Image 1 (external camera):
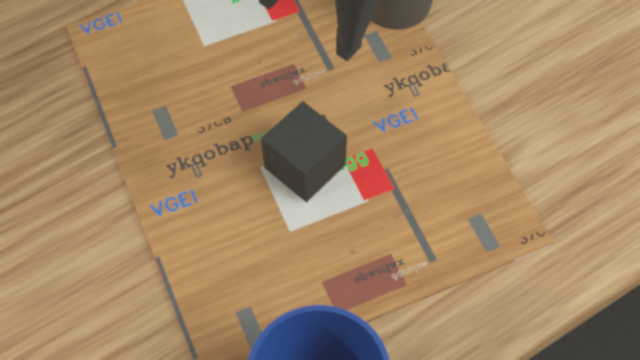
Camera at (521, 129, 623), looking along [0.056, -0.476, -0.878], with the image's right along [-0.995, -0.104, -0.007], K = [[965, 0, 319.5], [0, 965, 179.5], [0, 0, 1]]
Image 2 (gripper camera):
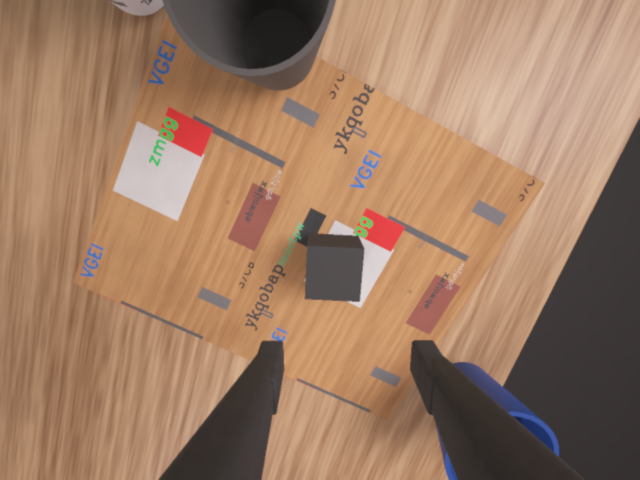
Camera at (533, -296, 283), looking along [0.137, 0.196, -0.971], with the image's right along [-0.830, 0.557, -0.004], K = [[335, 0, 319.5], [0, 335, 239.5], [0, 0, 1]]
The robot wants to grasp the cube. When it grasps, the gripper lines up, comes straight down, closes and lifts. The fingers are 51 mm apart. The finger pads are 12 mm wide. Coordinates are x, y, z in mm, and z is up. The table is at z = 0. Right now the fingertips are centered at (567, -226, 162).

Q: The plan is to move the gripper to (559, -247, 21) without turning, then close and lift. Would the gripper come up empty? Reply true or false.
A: true
